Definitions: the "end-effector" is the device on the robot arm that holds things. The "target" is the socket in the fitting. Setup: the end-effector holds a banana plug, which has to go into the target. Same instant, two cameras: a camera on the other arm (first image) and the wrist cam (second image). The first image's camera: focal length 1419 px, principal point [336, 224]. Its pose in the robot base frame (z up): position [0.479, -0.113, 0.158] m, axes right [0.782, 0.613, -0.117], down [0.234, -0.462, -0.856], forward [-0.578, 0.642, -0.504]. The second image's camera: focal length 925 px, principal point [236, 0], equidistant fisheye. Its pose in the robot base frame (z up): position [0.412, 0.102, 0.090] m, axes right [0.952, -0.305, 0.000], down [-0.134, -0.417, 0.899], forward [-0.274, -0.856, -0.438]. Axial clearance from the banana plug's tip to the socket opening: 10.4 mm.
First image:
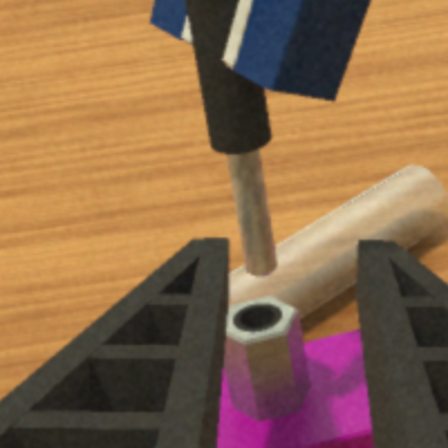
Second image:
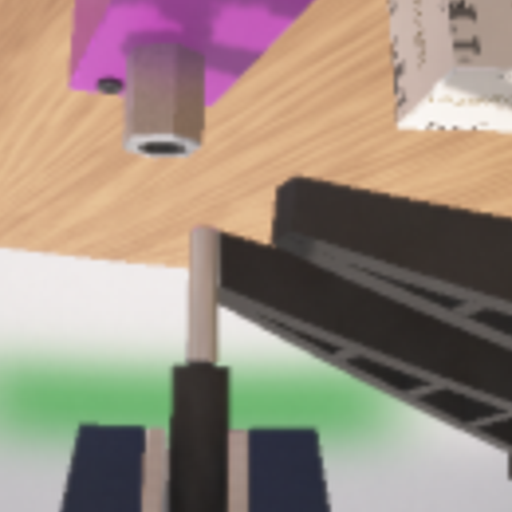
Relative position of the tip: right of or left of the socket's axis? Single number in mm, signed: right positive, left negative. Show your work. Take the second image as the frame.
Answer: Tip at [205, 227], socket at [162, 148]
Gap along the axis ≈ 10.4 mm
Pushed straight in, it lands at [206, 151]
Its miss has a component of 43.8 px right
Scale that way ≈ 7.61 px/mm
Offset = 43.8 / 7.61 = 5.8 mm
Answer: 5.8
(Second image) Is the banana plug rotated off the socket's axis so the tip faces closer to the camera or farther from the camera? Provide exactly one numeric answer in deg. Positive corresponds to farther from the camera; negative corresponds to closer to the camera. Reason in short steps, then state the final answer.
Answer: If it were straight, the banana plug would be seen about 78° from end-on
It's seen about 77° from end-on
Its tail end leans 78 - 77 = 1° closer to the camera, so its tip points farther from the camera
Answer: 1
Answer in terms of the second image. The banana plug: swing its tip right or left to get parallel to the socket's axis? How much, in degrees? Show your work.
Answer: Tip at [205, 227]
30 mm back along its center line: [198, 461]
If it were straight, that would be at [203, 461]
The difference has a component of 4.8 px left
At about 8.22 px/mm, that's 4.8 / 8.22 = 0.6 mm
Its tail end leans asin(0.6 / 30) = 1° that way, so its tip points right
Answer: 1 degree left
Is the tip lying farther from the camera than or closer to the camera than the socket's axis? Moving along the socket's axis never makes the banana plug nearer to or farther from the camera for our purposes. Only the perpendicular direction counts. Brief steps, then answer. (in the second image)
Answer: The second image: tip at [205, 227], socket at [162, 148]
The first image: tip at [262, 270], socket at [257, 317]
Let g be the gap along the axis, d the offset away from the second image's camera, and s the offset to the right in the second image
s ≈ 5.8 mm
In the second image it looks 10.1 mm out along the axis: 0.96 g + 0.29 d - 0.01 s = 10.1
In the first image it looks 1.6 mm across the axis (right is positive): -0.92 d + 0.38 s = 1.6
Solving: g = 10.4 mm, d = 0.7 mm
Answer: Farther
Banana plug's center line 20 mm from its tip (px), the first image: [238, 125]
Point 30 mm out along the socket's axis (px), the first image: [221, 112]
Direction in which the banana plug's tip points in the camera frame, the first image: [0.11, 0.87, 0.48]
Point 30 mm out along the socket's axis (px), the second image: [157, 378]
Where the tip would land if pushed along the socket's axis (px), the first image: [274, 339]
